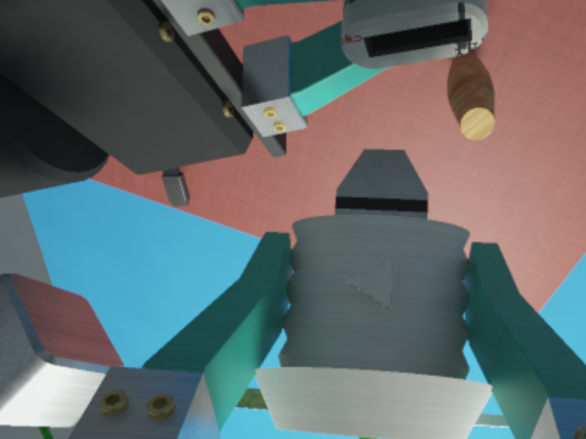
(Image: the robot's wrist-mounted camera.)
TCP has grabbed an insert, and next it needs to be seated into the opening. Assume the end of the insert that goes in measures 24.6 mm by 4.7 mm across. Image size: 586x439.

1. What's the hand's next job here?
Twist the insert 12.9° anticlockwise, as seen from its tail end. Shift the insert 9 mm to the right and 17 mm nearer to the camera. Then guide it straight in.
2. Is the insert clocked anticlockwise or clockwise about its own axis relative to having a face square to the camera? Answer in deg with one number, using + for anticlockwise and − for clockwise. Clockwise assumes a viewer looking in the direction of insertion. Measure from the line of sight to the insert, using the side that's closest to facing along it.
0.0
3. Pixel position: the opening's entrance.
(417, 39)
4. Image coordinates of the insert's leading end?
(384, 151)
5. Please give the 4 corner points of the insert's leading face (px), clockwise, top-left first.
(364, 148), (404, 150), (404, 154), (364, 152)
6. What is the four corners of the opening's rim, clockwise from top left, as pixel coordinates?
(367, 39), (467, 21), (468, 38), (372, 54)
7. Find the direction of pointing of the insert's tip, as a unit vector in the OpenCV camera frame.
[0.07, -0.96, 0.28]
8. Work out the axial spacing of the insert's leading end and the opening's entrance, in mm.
23
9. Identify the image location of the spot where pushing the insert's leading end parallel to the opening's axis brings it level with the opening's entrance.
(385, 84)
